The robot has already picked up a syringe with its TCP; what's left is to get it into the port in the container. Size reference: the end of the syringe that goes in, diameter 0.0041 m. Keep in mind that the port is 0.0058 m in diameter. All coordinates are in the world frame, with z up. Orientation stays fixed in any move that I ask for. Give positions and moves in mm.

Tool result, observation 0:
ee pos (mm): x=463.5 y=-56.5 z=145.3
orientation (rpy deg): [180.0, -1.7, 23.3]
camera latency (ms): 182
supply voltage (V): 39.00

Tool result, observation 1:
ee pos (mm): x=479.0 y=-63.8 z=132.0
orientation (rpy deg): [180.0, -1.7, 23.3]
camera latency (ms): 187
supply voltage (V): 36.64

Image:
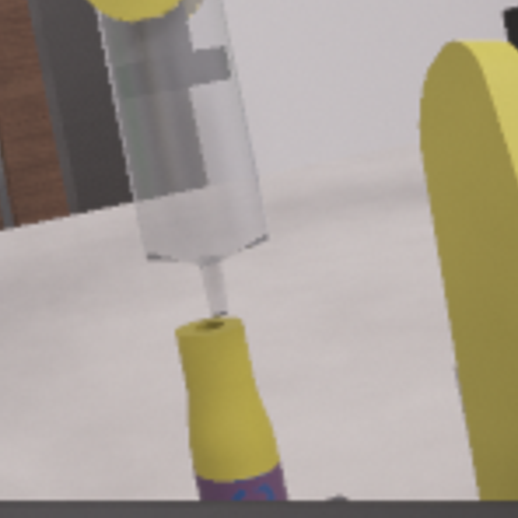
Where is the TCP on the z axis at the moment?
132.0
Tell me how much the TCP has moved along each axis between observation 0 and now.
x=15.5 y=-7.3 z=-13.3
